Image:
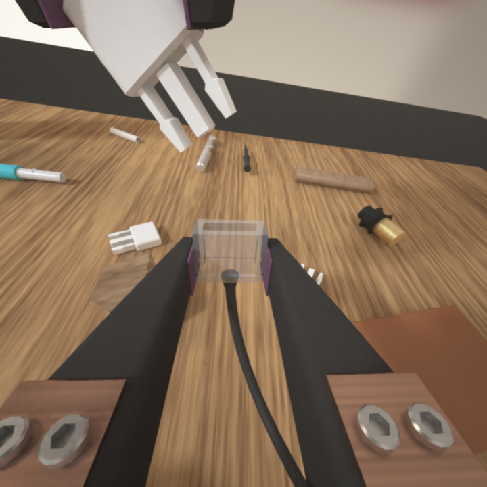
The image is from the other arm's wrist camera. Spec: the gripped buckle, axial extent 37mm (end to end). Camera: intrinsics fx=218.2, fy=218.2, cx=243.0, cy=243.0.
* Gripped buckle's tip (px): (207, 132)
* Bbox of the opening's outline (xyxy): [201, 222, 259, 231]
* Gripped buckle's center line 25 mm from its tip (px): (143, 31)
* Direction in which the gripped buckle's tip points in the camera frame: [0.53, 0.73, 0.43]
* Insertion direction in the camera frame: [-0.04, 0.86, 0.51]
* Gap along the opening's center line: 33 mm
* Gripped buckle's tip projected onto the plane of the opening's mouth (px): (211, 236)
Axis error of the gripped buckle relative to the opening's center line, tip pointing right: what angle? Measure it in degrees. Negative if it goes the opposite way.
34
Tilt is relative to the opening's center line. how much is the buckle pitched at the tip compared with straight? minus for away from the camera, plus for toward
+4°
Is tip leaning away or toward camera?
toward
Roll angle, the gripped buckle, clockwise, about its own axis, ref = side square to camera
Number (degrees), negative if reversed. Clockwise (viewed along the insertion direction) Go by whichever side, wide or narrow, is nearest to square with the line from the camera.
22
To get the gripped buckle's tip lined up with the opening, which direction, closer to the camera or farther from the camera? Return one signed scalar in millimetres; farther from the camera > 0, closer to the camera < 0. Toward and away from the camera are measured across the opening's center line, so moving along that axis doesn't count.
7
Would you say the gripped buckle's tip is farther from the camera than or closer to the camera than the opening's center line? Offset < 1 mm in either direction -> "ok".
Closer
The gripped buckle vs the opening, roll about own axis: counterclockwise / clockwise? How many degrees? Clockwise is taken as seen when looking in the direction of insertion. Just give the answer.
Clockwise, 15°
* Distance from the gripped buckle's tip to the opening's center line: 10 mm
